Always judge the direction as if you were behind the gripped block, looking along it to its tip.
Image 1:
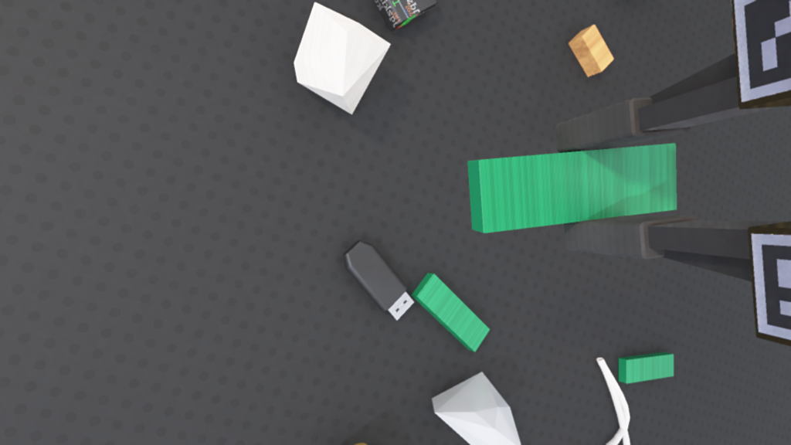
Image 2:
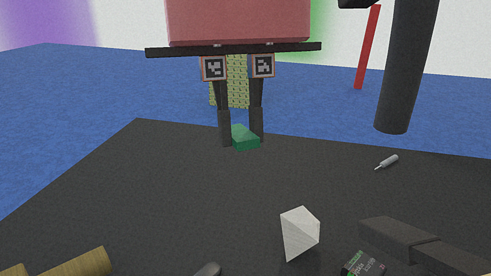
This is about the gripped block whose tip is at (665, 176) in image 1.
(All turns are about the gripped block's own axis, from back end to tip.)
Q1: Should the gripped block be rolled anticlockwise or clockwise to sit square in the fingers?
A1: anticlockwise
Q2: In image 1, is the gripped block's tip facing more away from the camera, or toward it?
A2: away
